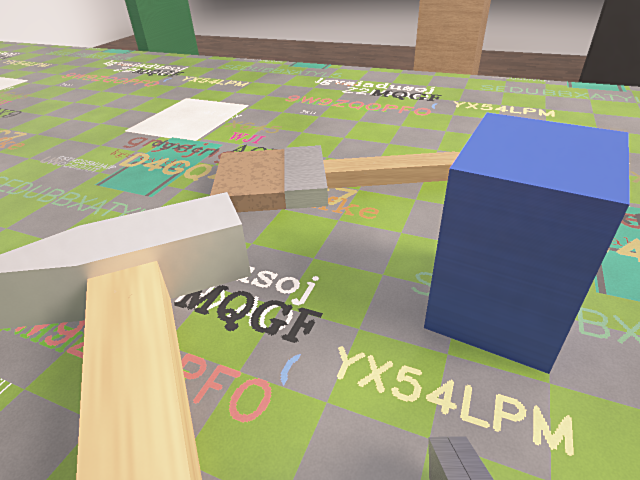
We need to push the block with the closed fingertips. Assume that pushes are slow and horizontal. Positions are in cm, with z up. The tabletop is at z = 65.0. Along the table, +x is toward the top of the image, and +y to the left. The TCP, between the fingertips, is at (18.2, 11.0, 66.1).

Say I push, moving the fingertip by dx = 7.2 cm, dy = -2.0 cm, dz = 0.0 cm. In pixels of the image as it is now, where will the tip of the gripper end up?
(453, 289)

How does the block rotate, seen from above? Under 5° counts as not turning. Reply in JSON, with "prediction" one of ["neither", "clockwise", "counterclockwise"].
{"prediction": "clockwise"}
